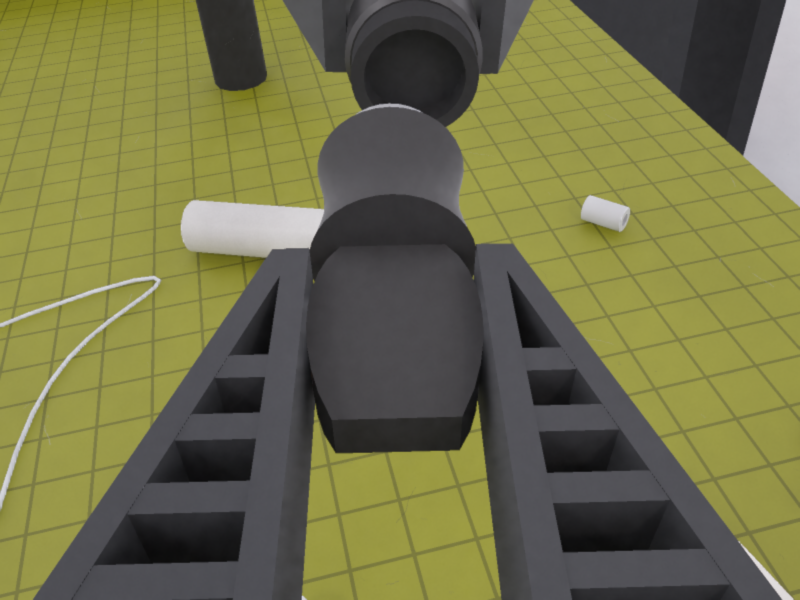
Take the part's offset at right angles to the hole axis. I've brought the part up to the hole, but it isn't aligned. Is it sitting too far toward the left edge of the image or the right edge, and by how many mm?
The left edge, 5.0 mm
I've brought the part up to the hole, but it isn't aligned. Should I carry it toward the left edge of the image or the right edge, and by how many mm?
The right edge, 5.0 mm
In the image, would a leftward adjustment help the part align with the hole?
No
